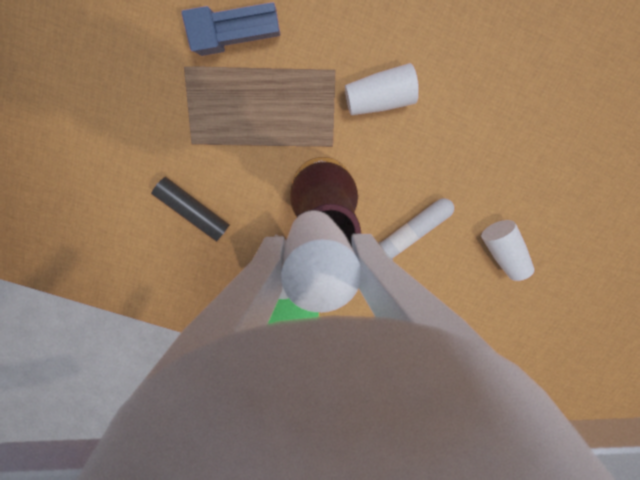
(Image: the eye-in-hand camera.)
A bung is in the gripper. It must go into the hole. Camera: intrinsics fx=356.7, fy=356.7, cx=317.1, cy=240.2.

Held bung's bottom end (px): (313, 232)
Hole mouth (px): (330, 234)
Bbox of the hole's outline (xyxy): [305, 209, 355, 257]
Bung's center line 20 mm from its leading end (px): (316, 248)
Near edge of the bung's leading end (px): (310, 211)
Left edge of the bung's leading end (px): (291, 235)
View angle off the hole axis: 19 degrees
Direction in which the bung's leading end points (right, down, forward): [-0.07, -0.34, 0.94]
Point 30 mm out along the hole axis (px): (334, 257)
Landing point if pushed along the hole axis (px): (312, 221)
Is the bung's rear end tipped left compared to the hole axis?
No
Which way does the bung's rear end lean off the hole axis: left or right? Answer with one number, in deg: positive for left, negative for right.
-3
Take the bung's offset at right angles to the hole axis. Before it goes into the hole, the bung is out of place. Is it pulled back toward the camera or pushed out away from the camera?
Pulled back
